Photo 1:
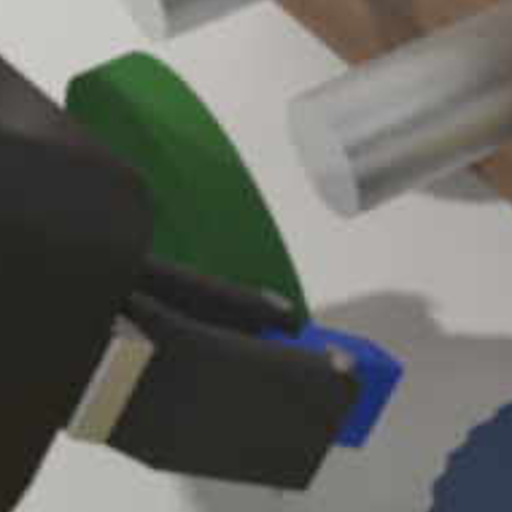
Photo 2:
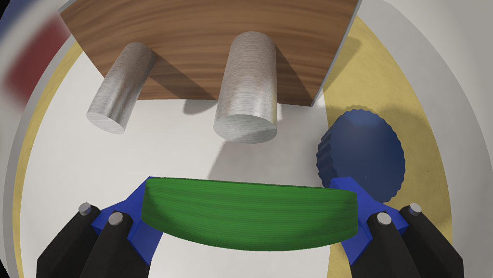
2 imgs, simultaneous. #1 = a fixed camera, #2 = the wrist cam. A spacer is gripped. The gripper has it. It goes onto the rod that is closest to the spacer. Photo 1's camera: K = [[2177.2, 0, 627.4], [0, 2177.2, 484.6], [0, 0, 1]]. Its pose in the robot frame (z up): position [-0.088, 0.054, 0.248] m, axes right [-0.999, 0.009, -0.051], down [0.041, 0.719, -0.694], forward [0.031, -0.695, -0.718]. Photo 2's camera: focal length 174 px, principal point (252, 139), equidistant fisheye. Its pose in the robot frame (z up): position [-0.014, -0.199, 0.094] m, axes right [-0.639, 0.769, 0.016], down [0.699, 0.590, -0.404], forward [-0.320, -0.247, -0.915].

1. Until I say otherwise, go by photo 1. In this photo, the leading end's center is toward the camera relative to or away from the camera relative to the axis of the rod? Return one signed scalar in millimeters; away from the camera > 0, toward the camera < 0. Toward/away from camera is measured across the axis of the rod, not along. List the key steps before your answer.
Photo 1: leading end at (216, 236), rod at (322, 158)
Photo 2: leading end at (250, 199), rod at (245, 131)
Let g be the gap along the axis, d the offset away from photo 1's camera, and s the offset downward in photo 1
s ≈ 3.9 mm
In photo 1 it looks 19.3 mm out along the axis: 0.94 g + 0.33 d = 19.3
In photo 2 it looks 3.5 mm across the axis (right is positive): -0.73 d + 0.68 s = 3.5
Solving: g = 20.9 mm, d = -1.2 mm
Answer: -1.2

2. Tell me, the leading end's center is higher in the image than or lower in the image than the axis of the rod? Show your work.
Leading end at (216, 236), rod at (322, 158)
Gap along the axis ≈ 20.9 mm
Pushed straight on, it lands at (335, 180)
Its miss has a component of 25.7 px down in the image
Scale that way ≈ 6.61 px/mm
Offset = 25.7 / 6.61 = 3.9 mm
Answer: lower

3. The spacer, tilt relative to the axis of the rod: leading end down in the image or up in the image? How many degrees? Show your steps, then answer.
Leading end at (216, 236)
10 mm back along its center line: (157, 264)
If it were straight, that would be at (157, 264)
The difference has a component of 0.2 px up in the image
At about 6.85 px/mm, that's 0.2 / 6.85 = 0.0 mm
Its tail end leans asin(0.0 / 10) = 0° that way
Answer: 0 deg
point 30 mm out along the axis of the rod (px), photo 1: (149, 238)
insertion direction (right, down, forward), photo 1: [0.80, -0.46, 0.38]
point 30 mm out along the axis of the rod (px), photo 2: (236, 229)
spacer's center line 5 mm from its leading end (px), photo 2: (249, 215)
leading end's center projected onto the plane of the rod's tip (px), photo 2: (255, 135)

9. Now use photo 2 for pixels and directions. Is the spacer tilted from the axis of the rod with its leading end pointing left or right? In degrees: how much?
0 deg
